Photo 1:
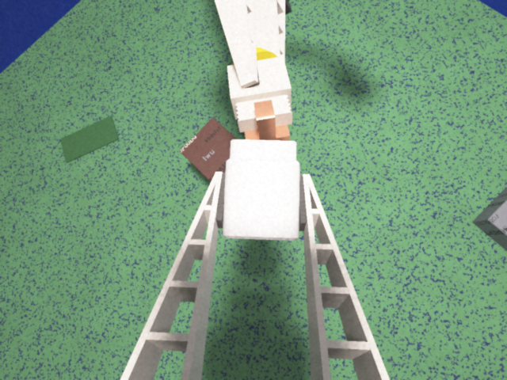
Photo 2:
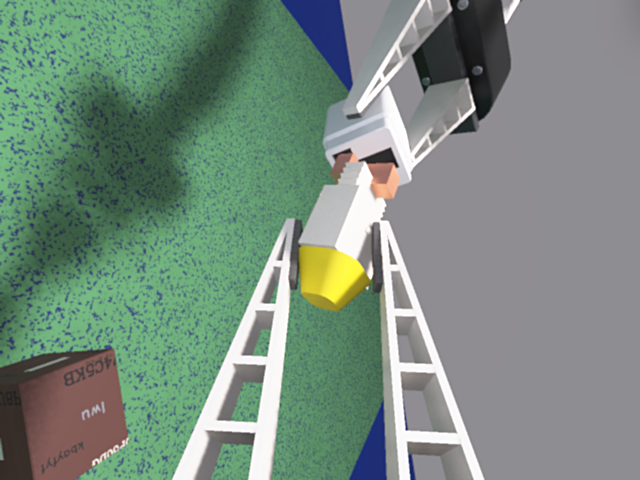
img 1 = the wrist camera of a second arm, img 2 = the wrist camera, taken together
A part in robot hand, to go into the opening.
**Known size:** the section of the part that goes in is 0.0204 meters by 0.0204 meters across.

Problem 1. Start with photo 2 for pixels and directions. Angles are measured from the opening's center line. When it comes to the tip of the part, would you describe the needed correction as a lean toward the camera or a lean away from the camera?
Away
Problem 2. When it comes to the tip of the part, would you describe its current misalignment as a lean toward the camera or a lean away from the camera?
Toward
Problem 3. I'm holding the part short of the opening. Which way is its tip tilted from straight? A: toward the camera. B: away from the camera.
A
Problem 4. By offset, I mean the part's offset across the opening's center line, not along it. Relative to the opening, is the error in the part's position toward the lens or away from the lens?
Toward the lens
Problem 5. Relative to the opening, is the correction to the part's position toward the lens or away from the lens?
Away from the lens
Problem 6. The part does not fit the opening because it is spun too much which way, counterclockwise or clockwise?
clockwise
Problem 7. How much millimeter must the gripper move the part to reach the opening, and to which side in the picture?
1.4 mm to the left
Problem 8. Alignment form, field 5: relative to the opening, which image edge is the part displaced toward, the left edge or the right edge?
Right edge
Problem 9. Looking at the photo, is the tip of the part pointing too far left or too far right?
It's pointing too far right.
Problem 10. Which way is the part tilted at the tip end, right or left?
Right
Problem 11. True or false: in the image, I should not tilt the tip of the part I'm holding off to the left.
False
